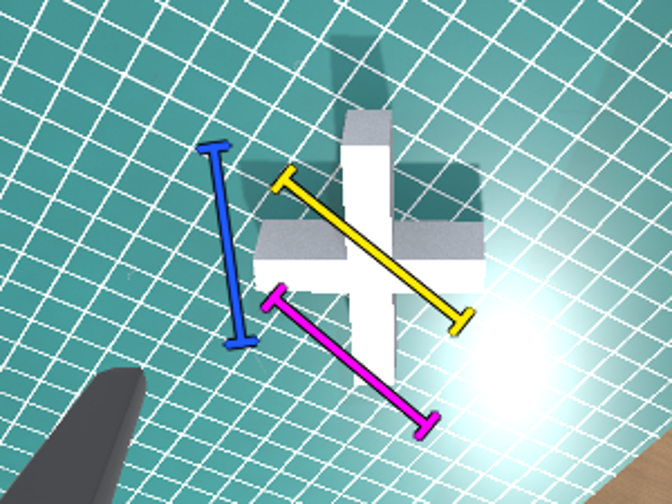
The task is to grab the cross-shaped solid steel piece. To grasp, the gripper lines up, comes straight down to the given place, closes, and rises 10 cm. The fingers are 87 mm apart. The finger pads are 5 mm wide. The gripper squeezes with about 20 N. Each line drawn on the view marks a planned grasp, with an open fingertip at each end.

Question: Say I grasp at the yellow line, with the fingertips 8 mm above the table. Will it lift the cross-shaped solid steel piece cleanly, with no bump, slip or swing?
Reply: Yes.
